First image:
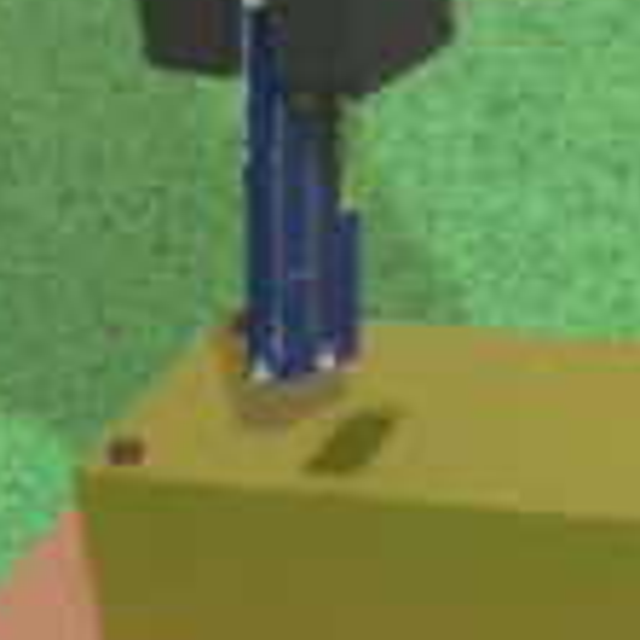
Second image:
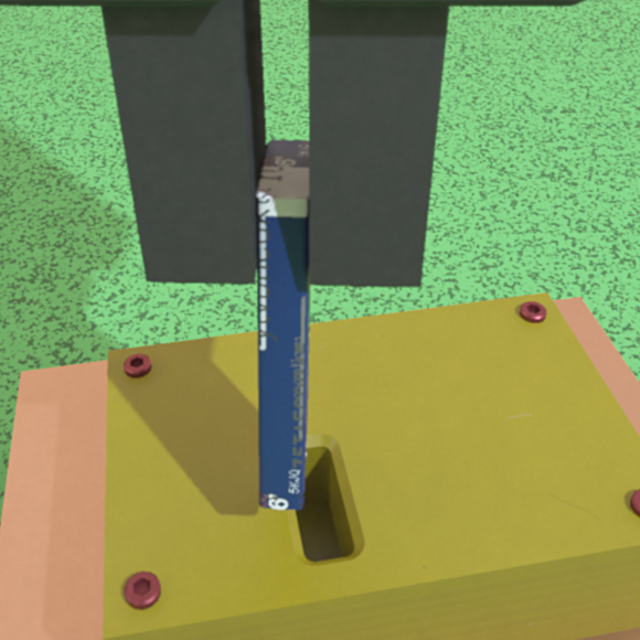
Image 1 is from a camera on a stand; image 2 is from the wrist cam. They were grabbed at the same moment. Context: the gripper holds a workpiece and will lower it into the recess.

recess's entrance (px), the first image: [349, 436]
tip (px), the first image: [304, 365]
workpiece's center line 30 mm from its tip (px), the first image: [303, 122]
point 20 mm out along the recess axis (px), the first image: [330, 287]
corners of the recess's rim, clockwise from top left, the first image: [348, 402], [402, 406], [350, 471], [294, 466]
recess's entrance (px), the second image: [318, 494]
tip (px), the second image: [284, 462]
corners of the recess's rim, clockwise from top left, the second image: [283, 446], [329, 439], [357, 549], [305, 558]
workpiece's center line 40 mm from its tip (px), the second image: [287, 216]
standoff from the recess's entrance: 9 mm
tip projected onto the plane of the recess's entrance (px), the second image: [286, 500]
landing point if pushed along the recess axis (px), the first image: [313, 433]
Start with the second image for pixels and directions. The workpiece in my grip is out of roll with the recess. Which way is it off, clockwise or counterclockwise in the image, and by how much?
Clockwise, by 12°.
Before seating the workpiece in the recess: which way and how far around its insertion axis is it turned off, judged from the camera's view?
clockwise 12°
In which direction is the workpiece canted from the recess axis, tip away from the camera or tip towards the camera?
towards
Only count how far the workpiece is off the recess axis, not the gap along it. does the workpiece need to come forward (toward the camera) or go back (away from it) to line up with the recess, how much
back, 1 mm
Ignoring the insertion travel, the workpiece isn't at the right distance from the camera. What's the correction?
Move it farther from the camera.
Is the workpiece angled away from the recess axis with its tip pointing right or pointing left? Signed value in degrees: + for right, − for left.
-2
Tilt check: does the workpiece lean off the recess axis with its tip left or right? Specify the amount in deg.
left, 2°
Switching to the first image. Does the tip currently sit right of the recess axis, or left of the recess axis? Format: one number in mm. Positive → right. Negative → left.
-5
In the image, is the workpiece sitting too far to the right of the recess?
No
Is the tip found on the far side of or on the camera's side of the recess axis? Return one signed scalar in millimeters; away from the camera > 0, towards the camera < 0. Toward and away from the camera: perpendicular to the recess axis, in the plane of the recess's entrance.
+2
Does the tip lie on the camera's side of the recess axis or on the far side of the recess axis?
far side
